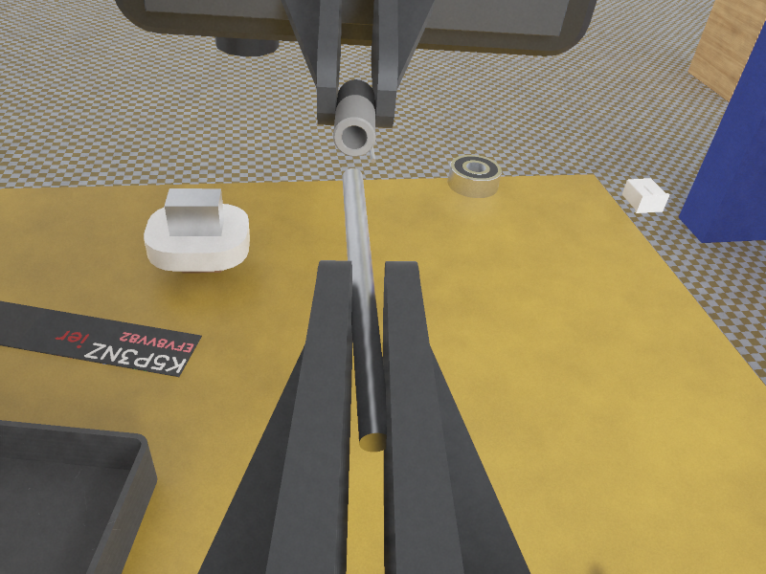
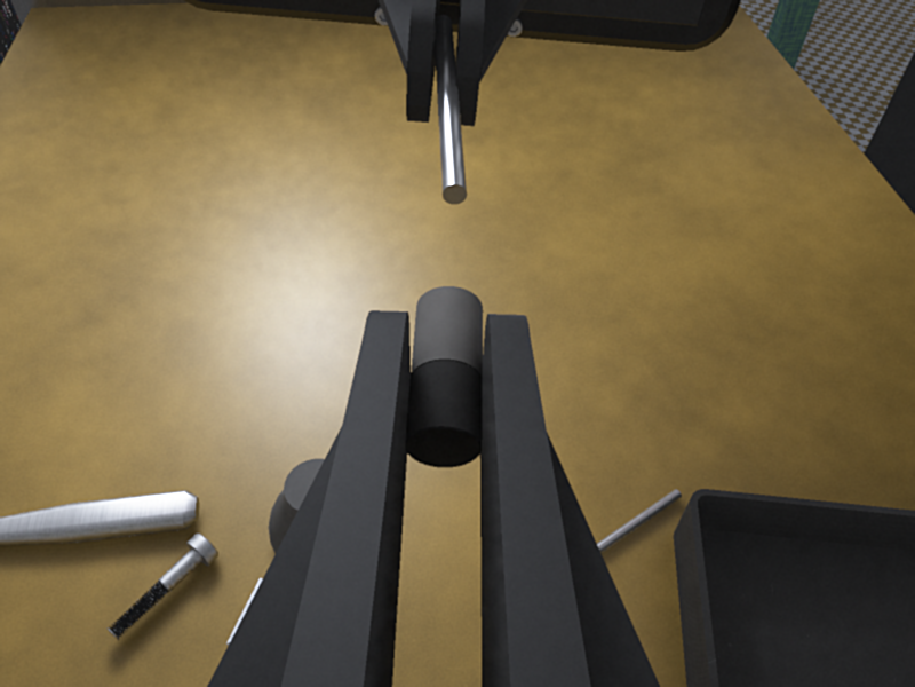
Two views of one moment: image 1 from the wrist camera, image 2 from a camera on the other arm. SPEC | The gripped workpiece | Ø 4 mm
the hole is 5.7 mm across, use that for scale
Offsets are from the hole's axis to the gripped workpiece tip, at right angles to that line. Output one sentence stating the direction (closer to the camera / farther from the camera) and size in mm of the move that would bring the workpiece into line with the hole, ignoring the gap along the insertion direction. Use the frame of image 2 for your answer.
Move it 2.2 mm farther from the camera.

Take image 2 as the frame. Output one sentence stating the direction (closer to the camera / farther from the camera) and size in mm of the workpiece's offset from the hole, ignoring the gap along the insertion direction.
The workpiece is 2.2 mm closer to the camera.

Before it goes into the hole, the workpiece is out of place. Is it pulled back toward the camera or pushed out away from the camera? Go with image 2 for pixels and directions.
Pulled back

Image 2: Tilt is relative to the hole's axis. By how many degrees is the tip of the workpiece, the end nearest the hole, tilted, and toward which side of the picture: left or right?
4° to the right

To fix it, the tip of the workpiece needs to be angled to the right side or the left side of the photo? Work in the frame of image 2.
It needs to be angled to the left side.

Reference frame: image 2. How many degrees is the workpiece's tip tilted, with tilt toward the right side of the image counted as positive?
4°

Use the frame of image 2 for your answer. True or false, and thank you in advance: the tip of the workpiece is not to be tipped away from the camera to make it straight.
False

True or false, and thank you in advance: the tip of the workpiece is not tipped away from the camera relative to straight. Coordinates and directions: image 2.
True

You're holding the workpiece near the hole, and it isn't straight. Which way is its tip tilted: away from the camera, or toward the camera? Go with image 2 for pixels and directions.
toward
